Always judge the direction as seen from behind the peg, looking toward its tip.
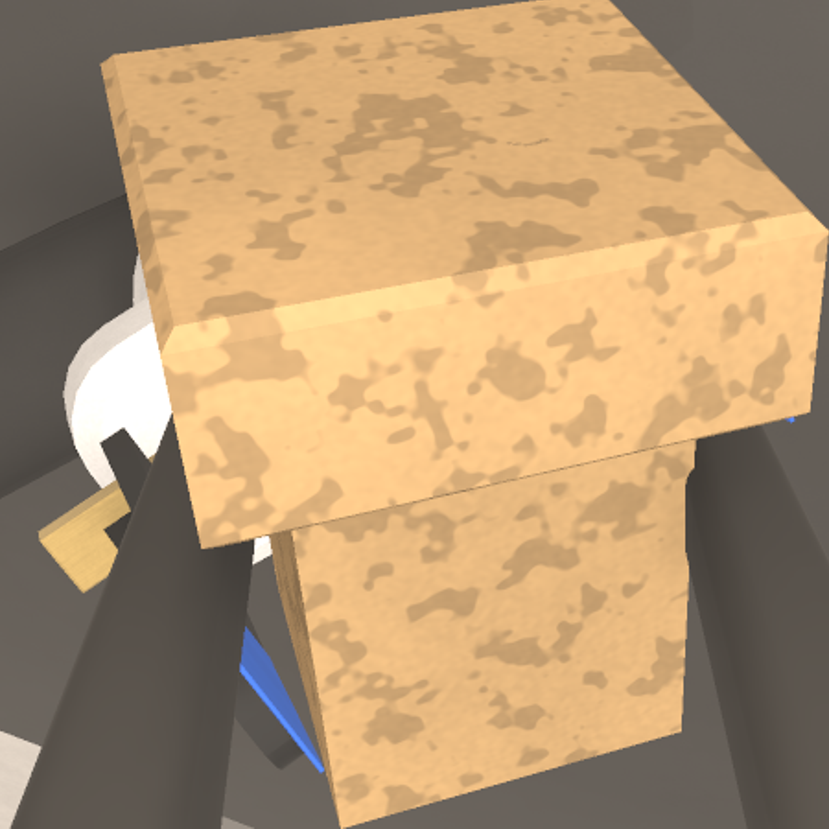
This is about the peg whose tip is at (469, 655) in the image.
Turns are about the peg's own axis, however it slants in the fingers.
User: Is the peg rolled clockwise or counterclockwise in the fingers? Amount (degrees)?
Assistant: 14° counterclockwise
